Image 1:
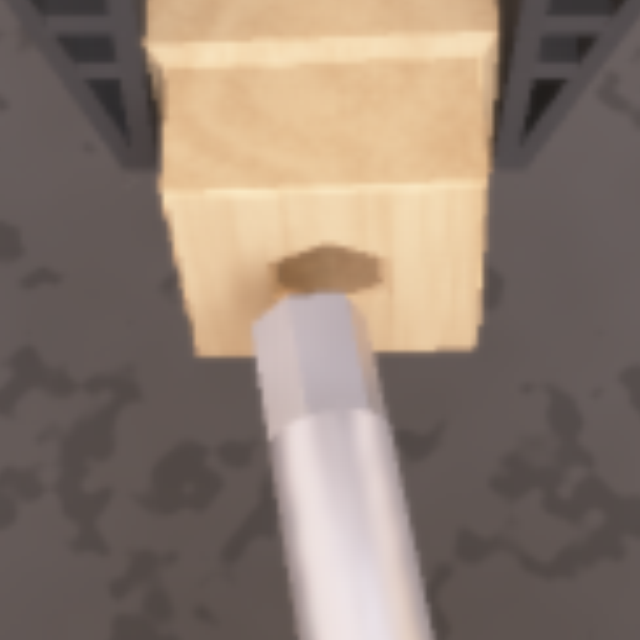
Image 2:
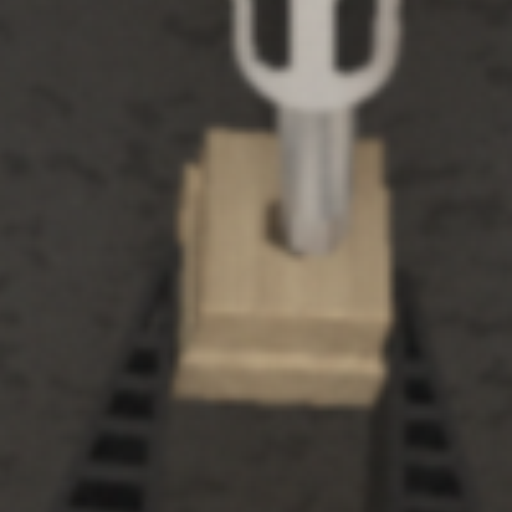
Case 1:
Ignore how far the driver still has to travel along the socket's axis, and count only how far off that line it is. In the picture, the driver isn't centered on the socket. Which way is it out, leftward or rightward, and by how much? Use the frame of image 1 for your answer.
Leftward, 1.7 mm

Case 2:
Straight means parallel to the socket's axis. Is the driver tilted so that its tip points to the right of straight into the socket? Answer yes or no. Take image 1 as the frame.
no

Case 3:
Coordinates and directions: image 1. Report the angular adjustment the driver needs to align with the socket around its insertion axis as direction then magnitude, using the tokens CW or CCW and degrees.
CW 19

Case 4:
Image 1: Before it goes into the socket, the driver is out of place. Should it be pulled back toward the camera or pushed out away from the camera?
Pushed out
